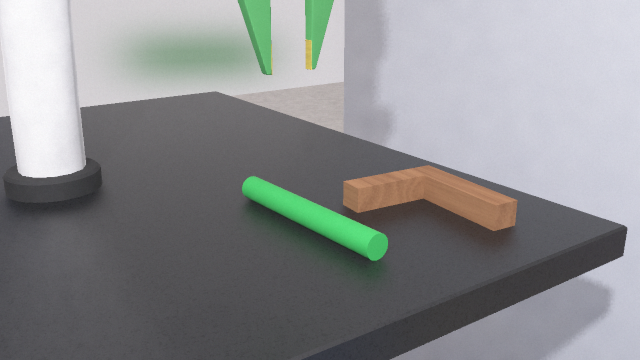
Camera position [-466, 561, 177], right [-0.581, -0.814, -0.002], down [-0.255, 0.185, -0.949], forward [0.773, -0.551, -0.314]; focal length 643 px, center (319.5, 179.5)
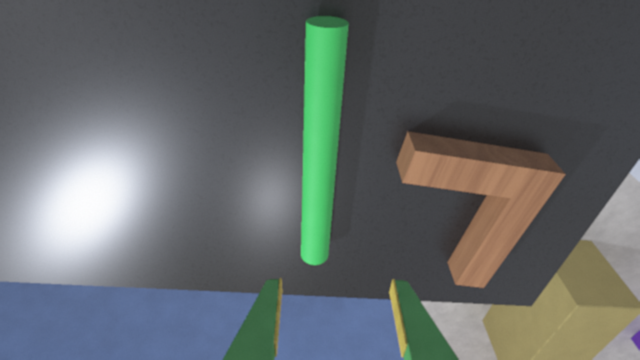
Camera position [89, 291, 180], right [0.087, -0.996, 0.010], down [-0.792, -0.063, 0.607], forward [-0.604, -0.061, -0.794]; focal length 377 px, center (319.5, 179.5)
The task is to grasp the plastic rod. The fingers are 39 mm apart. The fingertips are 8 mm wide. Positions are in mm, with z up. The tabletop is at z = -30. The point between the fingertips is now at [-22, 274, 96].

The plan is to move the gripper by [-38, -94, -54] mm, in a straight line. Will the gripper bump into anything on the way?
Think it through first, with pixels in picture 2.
Path of the gripper's tip: [336, 285] to [495, 254]
Height above the table: 126 mm to 72 mm
Nothing is in the way.
Answer: No
